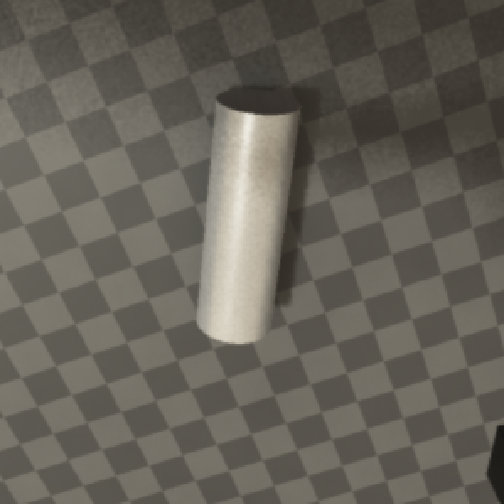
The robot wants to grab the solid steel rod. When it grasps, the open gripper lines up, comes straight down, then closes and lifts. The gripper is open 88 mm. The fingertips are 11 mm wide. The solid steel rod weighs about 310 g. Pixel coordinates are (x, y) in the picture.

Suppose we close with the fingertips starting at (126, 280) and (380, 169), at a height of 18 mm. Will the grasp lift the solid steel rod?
No
